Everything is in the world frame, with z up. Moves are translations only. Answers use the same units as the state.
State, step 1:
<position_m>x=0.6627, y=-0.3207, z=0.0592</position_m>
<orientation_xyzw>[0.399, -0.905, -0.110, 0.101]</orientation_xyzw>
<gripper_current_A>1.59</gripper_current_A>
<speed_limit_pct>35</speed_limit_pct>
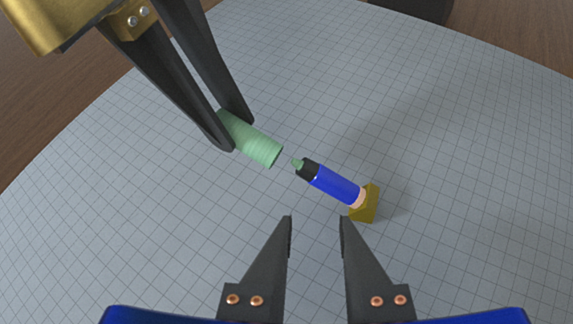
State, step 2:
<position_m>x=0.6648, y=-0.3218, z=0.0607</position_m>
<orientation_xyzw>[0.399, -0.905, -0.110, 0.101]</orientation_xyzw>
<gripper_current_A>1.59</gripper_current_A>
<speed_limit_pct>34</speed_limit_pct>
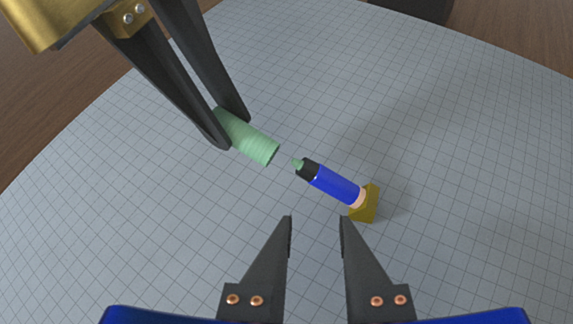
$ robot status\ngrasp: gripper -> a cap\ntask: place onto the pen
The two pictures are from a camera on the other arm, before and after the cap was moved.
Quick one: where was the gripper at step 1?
x=0.6627, y=-0.3207, z=0.0592
